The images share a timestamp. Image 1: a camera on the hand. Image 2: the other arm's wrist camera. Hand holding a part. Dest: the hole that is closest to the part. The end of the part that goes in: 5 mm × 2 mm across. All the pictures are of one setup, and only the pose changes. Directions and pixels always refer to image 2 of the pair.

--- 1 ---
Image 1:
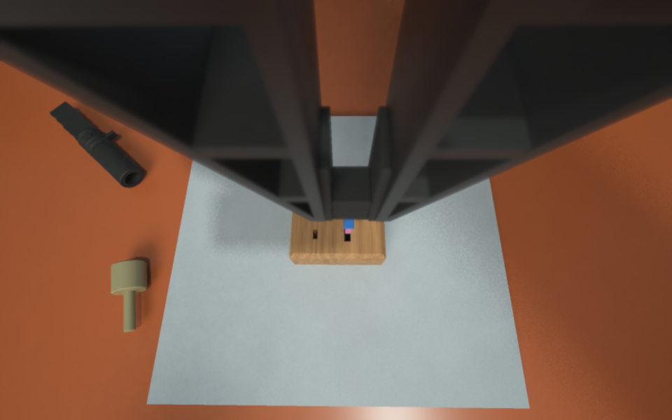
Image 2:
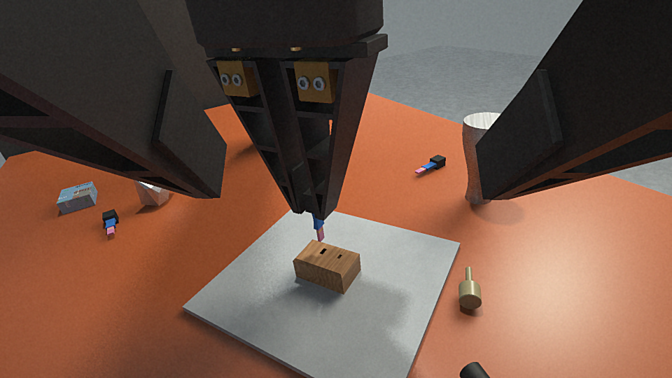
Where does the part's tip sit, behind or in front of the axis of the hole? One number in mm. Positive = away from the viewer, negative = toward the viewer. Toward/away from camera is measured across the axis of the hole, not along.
0.0

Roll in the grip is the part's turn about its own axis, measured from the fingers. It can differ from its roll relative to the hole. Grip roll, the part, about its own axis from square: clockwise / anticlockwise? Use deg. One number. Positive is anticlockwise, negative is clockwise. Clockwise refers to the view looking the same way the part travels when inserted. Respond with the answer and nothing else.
0

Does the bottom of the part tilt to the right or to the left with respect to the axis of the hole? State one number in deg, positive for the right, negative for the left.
0

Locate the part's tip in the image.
(321, 239)

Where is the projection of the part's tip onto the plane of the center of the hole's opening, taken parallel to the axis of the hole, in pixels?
(323, 251)

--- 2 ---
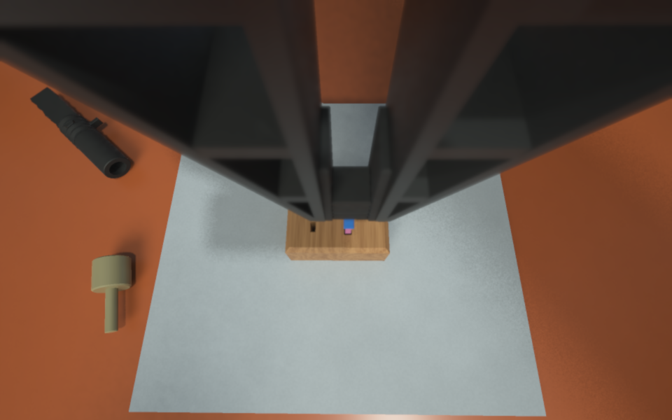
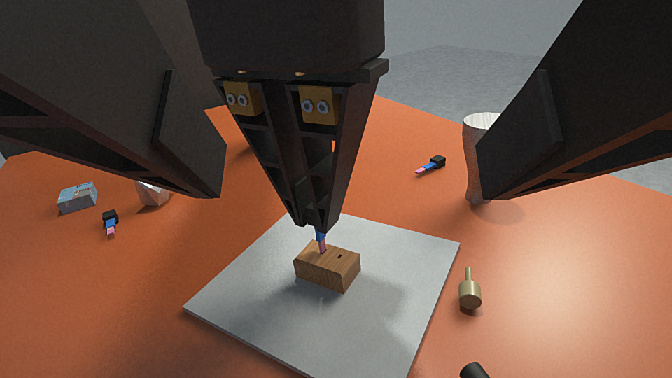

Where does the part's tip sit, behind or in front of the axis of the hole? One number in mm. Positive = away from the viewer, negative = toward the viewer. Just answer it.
0.0

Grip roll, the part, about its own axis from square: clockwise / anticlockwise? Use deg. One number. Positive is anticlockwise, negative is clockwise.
0

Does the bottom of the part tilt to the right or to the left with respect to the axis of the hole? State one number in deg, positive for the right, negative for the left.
0

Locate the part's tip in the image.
(323, 251)

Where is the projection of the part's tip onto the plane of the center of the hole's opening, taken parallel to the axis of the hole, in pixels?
(323, 251)
